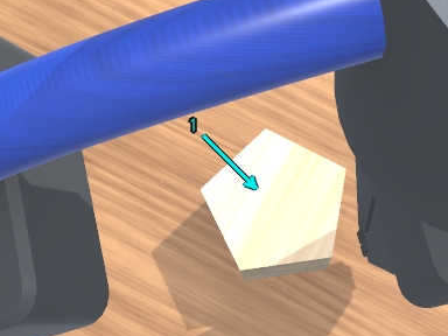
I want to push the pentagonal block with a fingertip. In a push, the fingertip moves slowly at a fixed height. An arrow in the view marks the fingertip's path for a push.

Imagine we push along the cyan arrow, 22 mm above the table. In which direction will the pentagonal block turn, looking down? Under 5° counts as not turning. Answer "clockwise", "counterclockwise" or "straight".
straight
